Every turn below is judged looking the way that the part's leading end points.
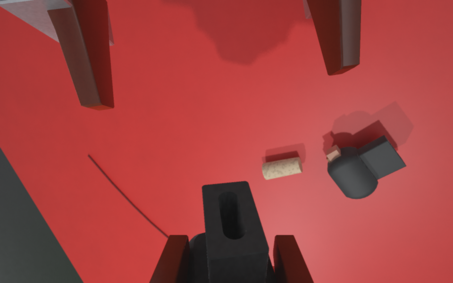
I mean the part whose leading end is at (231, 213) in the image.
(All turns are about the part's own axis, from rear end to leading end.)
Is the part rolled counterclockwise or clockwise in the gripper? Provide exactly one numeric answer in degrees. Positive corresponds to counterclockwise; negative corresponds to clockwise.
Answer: -9
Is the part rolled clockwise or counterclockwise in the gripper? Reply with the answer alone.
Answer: clockwise
